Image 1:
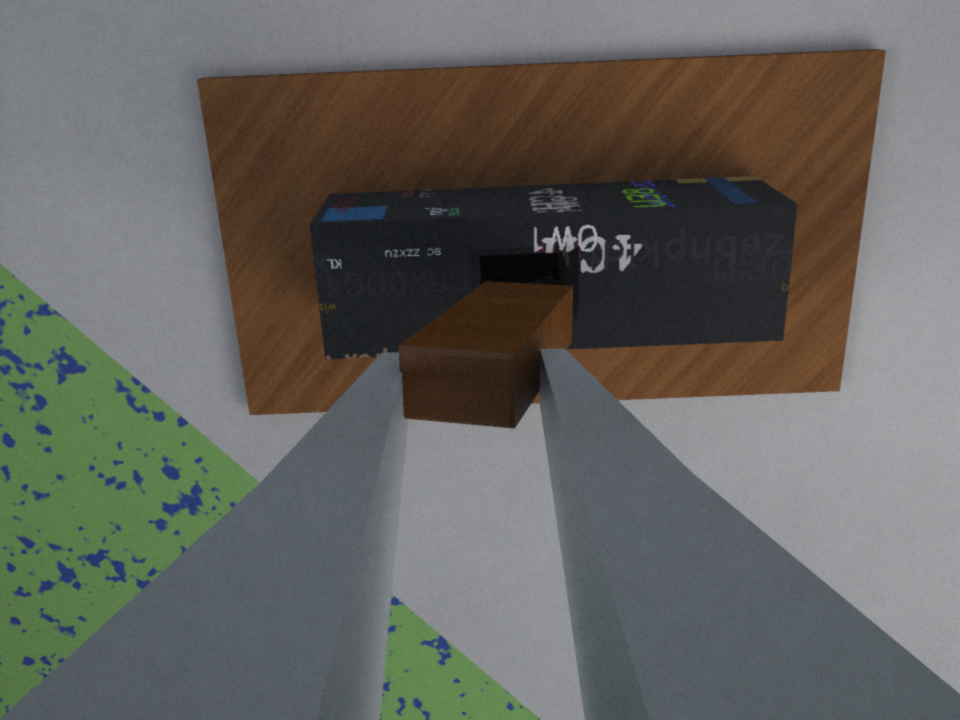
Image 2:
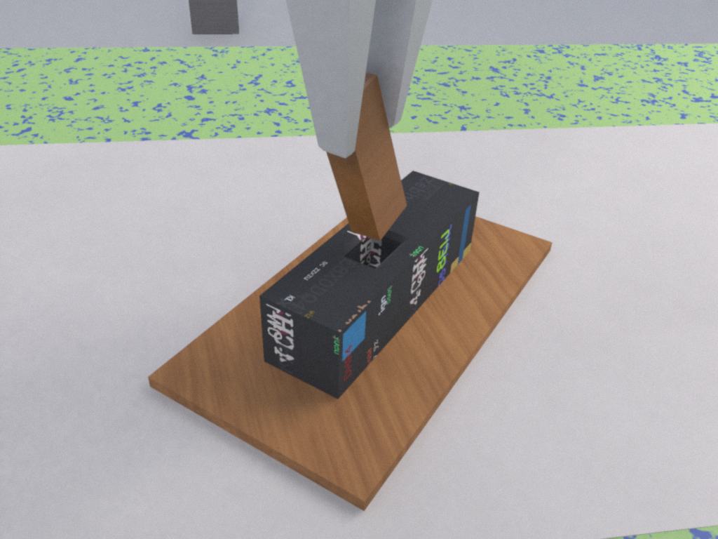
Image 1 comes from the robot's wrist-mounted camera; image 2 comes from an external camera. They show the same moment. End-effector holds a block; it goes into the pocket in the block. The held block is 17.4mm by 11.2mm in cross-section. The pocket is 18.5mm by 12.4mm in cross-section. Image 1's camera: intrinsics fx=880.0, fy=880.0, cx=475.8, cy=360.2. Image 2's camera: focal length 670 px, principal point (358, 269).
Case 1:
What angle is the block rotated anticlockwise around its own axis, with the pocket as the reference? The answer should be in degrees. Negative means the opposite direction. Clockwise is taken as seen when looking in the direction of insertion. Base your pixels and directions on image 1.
-1

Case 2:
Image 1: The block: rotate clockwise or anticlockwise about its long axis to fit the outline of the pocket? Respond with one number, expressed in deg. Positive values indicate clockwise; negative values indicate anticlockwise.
-1

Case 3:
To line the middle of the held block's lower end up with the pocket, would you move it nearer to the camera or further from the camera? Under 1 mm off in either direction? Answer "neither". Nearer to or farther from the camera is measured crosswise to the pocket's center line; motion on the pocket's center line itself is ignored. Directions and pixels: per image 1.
nearer

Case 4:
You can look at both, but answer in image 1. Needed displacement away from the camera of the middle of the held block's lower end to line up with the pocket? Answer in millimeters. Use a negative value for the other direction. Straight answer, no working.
-1.8

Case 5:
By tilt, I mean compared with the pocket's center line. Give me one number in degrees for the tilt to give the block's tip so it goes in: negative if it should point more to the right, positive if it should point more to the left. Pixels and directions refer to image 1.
+14°

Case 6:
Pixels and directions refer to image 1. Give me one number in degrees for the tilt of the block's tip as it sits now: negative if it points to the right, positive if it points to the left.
-14°

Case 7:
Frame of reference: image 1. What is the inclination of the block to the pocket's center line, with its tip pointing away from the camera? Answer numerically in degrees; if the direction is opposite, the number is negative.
10

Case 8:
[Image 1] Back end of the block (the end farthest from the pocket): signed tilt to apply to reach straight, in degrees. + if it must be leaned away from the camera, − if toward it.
10°
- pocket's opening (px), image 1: (525, 284)
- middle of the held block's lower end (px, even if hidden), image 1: (529, 310)
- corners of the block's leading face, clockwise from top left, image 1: (490, 284), (570, 288), (568, 337), (490, 332)
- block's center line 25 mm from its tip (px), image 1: (498, 342)
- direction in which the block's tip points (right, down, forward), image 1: [0.27, -0.27, 0.93]
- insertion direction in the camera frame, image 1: [-0.01, -0.39, 0.92]
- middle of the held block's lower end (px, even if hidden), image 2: (379, 220)
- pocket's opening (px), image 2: (373, 245)
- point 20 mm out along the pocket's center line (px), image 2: (376, 194)
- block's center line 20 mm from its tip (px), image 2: (367, 173)
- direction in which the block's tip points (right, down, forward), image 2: [0.22, 0.67, 0.71]
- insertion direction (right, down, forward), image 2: [-0.03, 0.80, 0.60]
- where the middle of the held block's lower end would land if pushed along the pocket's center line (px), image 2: (378, 247)
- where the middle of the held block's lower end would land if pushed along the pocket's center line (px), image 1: (525, 293)
